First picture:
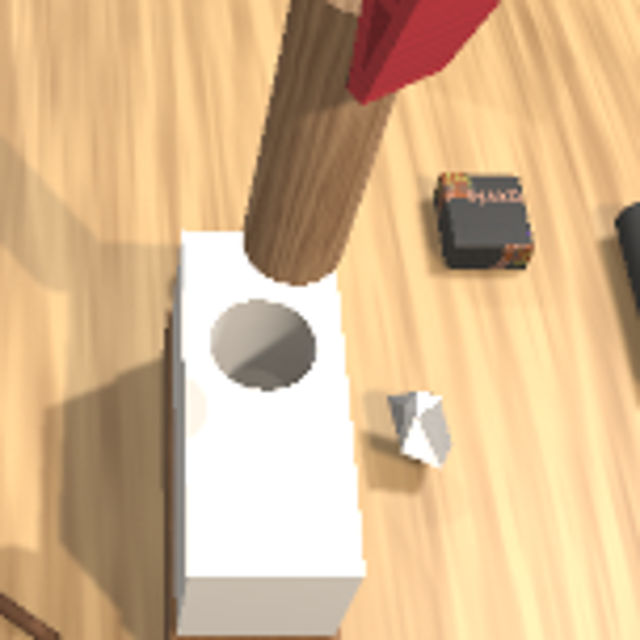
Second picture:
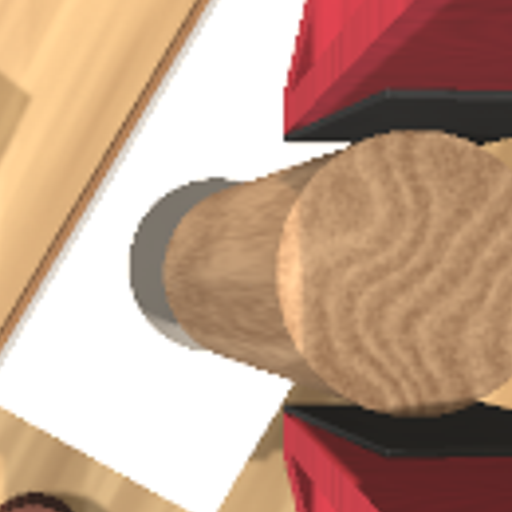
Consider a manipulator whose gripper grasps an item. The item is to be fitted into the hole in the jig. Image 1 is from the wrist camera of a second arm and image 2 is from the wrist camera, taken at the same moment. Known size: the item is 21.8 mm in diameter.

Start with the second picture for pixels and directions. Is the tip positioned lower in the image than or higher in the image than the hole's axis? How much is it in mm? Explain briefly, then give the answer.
Tip at [251, 273], hole at [216, 265]
Gap along the axis ≈ 43.8 mm
Pushed straight in, it lands at [221, 247]
Its miss has a component of 18.4 px toward the top of the picture
Scale that way ≈ 6.71 px/mm
Offset = 18.4 / 6.71 = 2.7 mm
Answer: 2.7 mm higher

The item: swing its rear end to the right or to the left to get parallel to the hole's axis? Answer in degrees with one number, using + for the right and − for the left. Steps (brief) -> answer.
Tip at [251, 273]
50 mm back along its center line: [332, 273]
If it were straight, that would be at [306, 320]
The difference has a component of 25.9 px to the right
At about 10.43 px/mm, that's 25.9 / 10.43 = 2.5 mm
Its rear end leans asin(2.5 / 50) = 3° that way, so its tip points to the left
Answer: -3

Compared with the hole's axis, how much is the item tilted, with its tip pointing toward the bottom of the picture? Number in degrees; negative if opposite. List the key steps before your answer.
Tip at [251, 273]
50 mm back along its center line: [332, 273]
If it were straight, that would be at [306, 320]
The difference has a component of 46.0 px toward the top of the picture
At about 10.48 px/mm, that's 46.0 / 10.48 = 4.4 mm
Its rear end leans asin(4.4 / 50) = 5° that way, so its tip points toward the bottom of the picture
Answer: 5

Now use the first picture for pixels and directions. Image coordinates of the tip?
[292, 241]

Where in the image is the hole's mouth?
[263, 344]

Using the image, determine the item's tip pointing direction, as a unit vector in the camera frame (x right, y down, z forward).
[-0.06, 0.53, 0.85]

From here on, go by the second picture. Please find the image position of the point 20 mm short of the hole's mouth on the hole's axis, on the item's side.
[228, 278]

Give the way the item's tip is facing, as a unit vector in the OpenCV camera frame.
[-0.19, 0.00, 0.98]

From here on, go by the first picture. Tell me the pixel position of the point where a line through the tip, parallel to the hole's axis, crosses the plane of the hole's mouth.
[267, 353]
